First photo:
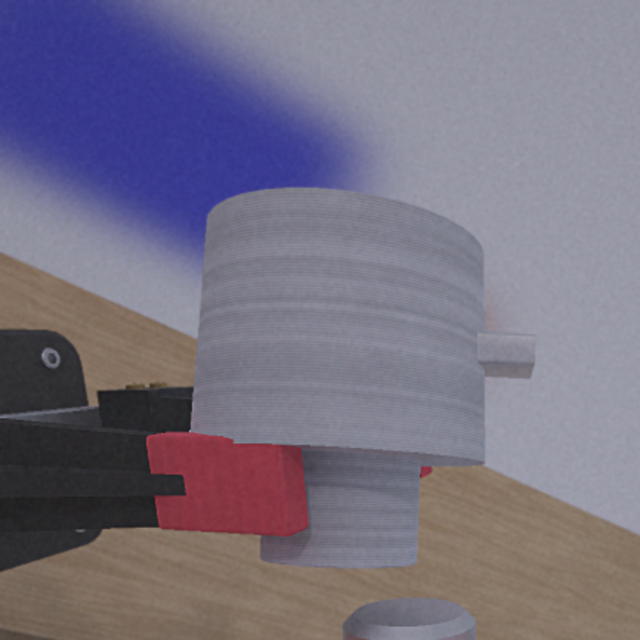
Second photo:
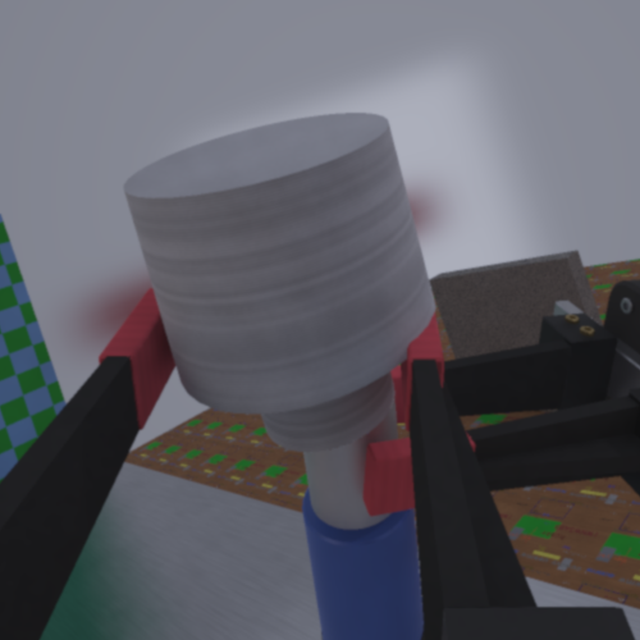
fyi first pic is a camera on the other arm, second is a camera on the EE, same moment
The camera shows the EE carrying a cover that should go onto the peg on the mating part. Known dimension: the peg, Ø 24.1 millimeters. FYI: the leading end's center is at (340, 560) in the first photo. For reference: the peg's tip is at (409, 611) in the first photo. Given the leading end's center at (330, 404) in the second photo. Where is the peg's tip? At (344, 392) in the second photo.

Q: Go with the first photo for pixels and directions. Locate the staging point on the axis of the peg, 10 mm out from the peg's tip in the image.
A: (408, 557)
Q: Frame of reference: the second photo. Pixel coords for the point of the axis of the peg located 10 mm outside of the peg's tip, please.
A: (340, 357)
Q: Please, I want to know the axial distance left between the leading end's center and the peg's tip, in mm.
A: 8.1 mm
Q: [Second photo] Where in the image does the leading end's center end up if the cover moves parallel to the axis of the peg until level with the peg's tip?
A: (334, 435)
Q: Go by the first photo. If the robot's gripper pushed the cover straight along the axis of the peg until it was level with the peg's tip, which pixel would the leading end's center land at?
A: (341, 602)
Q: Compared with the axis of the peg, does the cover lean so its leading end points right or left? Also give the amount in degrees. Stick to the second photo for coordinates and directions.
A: Right, 7°
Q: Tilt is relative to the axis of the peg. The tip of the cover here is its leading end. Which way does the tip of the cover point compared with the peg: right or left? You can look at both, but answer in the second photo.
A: Right
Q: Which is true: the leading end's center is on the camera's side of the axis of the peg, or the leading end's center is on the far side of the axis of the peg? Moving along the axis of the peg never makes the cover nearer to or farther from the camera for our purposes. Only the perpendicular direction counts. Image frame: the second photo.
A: Camera's side
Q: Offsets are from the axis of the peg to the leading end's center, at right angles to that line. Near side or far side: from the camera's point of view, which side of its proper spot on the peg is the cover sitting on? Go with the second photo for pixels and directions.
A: Near side
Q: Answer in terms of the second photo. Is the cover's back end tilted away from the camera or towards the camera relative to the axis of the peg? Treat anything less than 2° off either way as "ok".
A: ok
